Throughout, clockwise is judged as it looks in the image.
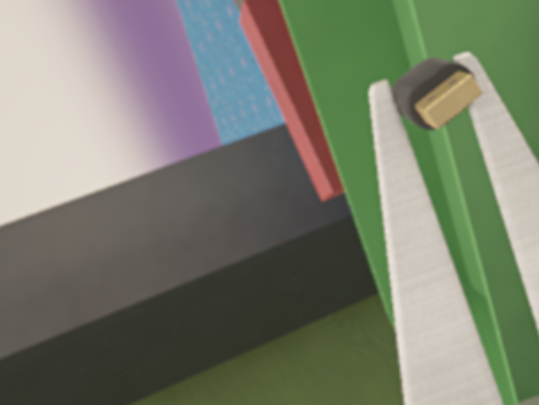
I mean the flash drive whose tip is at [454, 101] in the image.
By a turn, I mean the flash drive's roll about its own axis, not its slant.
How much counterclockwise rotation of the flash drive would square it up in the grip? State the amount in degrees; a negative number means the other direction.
-18
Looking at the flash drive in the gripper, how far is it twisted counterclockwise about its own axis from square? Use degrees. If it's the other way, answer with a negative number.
+18
